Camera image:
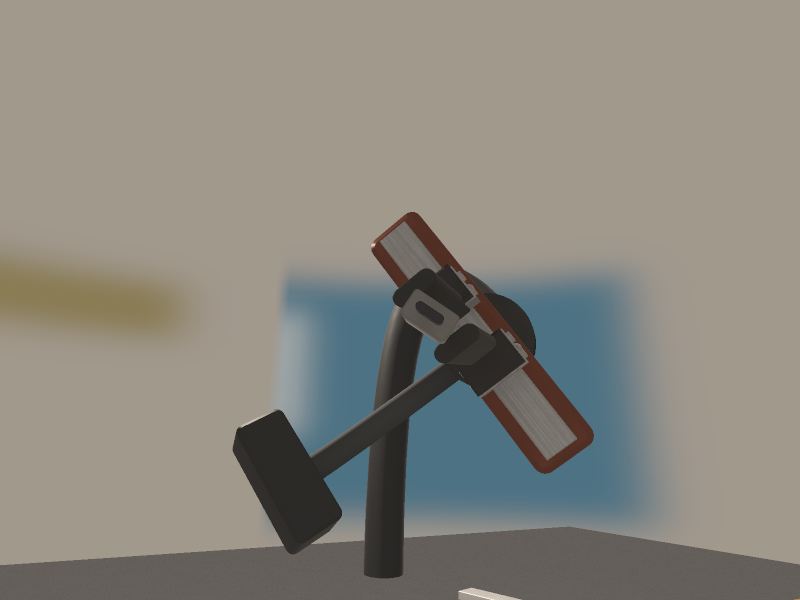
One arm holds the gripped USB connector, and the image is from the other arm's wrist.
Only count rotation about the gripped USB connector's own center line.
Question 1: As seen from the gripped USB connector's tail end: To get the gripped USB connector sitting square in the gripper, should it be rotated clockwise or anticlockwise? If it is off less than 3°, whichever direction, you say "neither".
Anticlockwise
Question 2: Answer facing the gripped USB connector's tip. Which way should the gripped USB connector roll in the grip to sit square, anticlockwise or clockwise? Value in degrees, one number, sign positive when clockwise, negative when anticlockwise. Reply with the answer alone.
19
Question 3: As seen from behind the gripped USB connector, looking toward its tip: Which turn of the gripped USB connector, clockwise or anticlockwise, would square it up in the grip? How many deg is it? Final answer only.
19° anticlockwise
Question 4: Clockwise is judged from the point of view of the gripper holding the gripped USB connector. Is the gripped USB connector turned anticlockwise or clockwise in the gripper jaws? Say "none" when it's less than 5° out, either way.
Clockwise
